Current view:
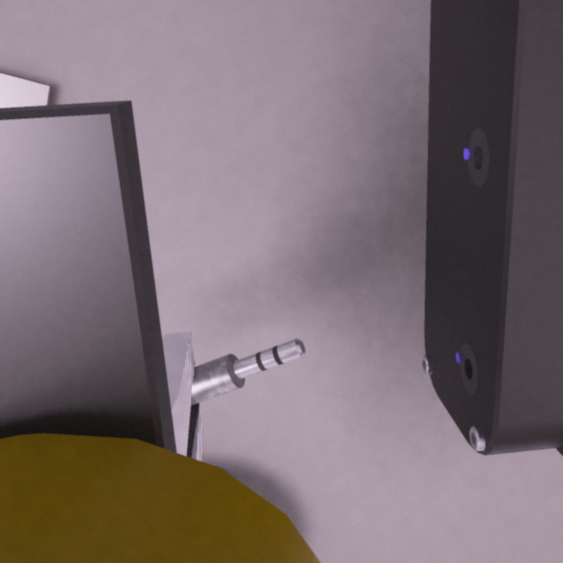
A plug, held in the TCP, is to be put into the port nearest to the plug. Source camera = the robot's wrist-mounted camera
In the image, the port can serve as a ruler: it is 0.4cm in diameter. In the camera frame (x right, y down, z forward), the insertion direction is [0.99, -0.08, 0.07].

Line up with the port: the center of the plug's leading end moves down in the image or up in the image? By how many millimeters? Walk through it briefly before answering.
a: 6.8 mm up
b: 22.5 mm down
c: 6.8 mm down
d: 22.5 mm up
Tip at (302, 346), port at (468, 368)
Gap along the axis ≈ 30.5 mm
Pushed straight in, it lands at (467, 331)
Its miss has a component of 37.0 px up in the image
Scale that way ≈ 5.48 px/mm
Offset = 37.0 / 5.48 = 6.8 mm
Answer: c
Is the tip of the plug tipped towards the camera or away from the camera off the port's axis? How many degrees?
towards, 25 degrees
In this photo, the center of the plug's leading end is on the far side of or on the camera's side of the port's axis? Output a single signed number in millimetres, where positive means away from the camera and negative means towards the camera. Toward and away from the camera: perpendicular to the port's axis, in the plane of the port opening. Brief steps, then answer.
Tip at (302, 346), port at (468, 368)
Gap along the axis ≈ 30.5 mm
Pushed straight in, it lands at (467, 331)
Its miss has a component of 3.5 px towards the camera
Scale that way ≈ 1.86 px/mm
Offset = 3.5 / 1.86 = 1.9 mm
Answer: -1.9
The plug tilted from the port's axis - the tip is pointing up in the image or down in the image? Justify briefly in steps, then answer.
Tip at (302, 346)
20 mm back along its center line: (208, 380)
If it were straight, that would be at (190, 356)
The difference has a component of 24.9 px down in the image
At about 5.48 px/mm, that's 24.9 / 5.48 = 4.5 mm
Its rear end leans asin(4.5 / 20) = 13° that way, so its tip points up in the image
Answer: up
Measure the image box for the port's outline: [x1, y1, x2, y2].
[464, 358, 472, 379]
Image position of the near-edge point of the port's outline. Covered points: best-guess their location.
(472, 368)
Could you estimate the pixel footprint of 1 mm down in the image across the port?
5.5
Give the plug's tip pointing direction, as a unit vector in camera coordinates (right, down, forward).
[0.88, -0.35, -0.32]
